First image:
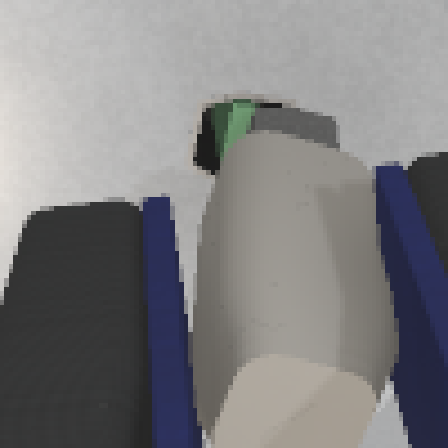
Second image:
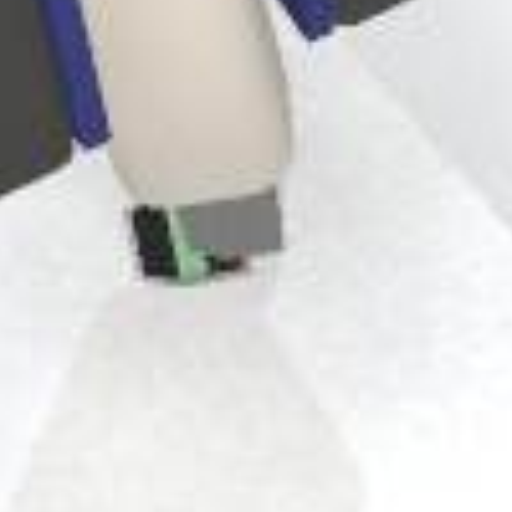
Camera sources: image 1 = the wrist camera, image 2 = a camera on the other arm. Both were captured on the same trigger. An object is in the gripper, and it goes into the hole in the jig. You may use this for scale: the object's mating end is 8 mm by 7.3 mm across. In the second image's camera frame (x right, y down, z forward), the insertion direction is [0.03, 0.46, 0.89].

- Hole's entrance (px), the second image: [185, 233]
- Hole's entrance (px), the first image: [239, 140]
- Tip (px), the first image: [283, 145]
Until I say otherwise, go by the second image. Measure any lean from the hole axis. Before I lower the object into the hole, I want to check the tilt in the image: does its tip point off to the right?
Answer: Yes
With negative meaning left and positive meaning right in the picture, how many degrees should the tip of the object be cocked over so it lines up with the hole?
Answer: -6°
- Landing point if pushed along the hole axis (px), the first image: [283, 142]
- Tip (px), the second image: [234, 216]
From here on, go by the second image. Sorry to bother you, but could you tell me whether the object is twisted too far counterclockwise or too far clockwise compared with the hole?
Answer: Clockwise
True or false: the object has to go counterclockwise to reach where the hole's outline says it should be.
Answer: True.
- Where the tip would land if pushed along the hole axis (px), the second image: [235, 219]
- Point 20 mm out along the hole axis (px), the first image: [261, 253]
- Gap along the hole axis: 0.5 mm
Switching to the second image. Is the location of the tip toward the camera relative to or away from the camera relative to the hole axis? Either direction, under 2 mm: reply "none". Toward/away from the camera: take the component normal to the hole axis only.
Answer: none
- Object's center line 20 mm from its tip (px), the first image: [288, 254]
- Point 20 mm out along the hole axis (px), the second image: [156, 81]
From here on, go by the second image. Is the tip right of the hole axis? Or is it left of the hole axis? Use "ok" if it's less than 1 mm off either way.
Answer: Right
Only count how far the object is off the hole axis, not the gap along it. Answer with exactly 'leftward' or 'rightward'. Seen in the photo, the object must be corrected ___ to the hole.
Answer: leftward
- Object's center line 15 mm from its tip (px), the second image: [196, 107]
